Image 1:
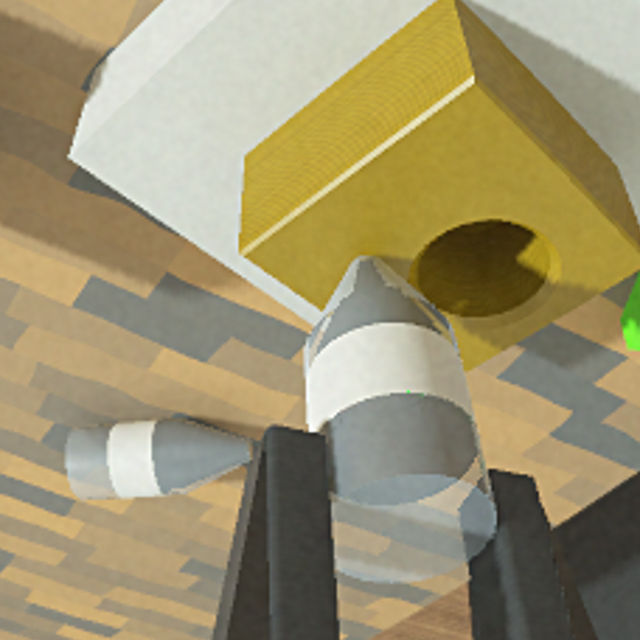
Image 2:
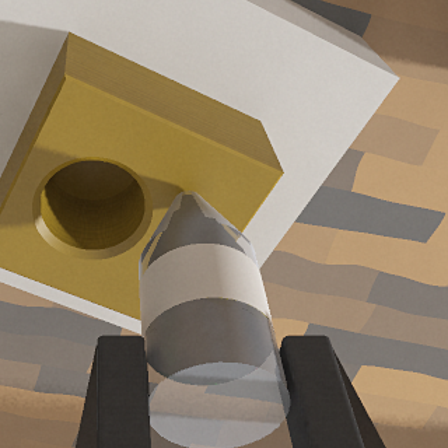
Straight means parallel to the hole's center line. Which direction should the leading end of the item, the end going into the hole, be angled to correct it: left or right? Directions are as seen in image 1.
right
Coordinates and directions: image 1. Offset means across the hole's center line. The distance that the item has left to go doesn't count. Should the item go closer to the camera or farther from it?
Farther
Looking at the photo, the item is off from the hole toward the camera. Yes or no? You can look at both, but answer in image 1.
Yes
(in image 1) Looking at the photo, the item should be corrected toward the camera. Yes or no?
No
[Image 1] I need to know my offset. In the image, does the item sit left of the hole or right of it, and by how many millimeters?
Left of it, 21 mm
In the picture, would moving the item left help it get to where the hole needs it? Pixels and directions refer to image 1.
No
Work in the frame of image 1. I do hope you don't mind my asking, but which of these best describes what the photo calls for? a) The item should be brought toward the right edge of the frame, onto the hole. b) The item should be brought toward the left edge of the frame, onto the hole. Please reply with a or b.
a
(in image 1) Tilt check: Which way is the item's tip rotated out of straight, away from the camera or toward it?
The tip is rotated 6° away from the camera.
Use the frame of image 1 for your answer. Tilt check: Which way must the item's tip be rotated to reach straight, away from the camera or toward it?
The tip must be rotated 6° toward the camera.
